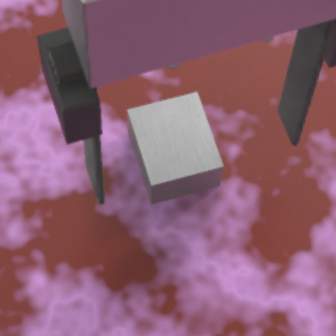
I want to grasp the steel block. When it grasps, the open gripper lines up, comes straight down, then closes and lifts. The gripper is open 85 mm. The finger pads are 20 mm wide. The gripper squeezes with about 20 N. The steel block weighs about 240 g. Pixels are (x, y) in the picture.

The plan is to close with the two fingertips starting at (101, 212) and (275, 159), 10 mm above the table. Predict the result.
It's held firmly, and lifts cleanly.
